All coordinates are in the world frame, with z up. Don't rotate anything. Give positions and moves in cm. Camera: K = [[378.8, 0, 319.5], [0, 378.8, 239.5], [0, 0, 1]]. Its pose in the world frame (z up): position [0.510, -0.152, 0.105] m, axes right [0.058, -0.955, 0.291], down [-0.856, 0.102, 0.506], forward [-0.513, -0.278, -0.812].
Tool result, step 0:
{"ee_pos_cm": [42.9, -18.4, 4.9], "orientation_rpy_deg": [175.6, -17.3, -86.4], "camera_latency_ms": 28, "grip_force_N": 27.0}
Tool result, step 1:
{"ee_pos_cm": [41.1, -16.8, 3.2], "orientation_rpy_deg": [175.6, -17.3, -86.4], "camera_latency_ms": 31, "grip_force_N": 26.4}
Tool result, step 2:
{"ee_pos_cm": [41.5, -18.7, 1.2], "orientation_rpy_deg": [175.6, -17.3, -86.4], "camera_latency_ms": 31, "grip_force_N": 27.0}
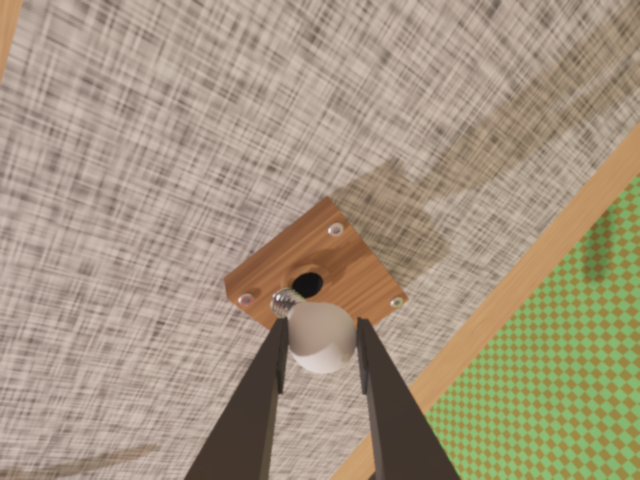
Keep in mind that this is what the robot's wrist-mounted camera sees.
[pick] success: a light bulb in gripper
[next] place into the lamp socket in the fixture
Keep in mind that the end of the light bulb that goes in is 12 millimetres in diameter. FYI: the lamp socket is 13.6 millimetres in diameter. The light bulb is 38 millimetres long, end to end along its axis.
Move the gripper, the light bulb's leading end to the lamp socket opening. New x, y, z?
[41.9, -19.8, 1.0]
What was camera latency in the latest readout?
31 ms
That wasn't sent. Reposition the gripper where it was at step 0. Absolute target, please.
[42.9, -18.4, 4.9]
